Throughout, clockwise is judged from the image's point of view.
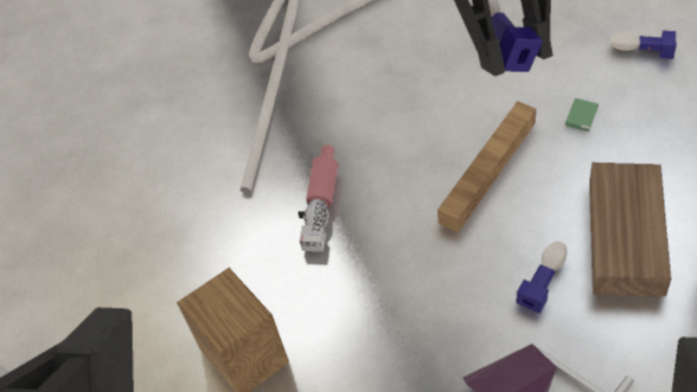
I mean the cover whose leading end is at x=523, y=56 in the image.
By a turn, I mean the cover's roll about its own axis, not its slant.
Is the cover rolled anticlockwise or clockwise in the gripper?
Clockwise

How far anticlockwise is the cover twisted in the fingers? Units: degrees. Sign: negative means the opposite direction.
-24
